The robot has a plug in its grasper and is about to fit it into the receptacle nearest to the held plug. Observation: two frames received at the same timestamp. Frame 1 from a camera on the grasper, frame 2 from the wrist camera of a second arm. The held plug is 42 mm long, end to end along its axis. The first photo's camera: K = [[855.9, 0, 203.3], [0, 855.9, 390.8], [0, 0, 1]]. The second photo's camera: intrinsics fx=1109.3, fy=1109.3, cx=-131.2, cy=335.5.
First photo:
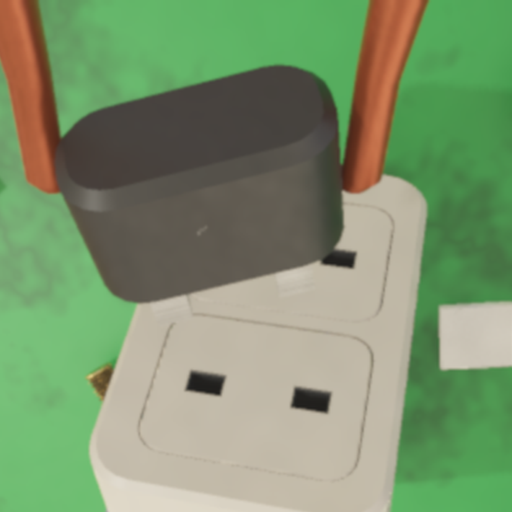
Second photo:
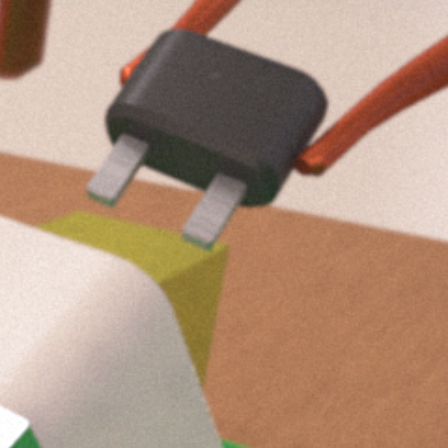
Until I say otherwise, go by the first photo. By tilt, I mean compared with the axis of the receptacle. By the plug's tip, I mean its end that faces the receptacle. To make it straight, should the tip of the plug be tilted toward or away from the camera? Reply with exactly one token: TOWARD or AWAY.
TOWARD

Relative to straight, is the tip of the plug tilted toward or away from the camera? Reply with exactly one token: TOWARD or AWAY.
AWAY

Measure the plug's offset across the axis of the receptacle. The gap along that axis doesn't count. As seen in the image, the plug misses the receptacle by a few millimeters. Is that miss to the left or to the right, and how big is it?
To the left, 3.9 mm

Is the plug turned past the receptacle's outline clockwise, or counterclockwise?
counterclockwise

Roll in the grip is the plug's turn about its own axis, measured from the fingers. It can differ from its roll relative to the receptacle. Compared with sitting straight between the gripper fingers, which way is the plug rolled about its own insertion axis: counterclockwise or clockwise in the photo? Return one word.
counterclockwise

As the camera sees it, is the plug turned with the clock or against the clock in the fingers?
against

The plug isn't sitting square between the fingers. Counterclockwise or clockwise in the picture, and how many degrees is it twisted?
Counterclockwise, 9°

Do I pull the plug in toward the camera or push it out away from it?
Pull it in toward the camera, 1.1 mm.

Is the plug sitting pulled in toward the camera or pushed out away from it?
Pushed out away from the camera, 1.1 mm.

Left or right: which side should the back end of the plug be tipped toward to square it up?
Right
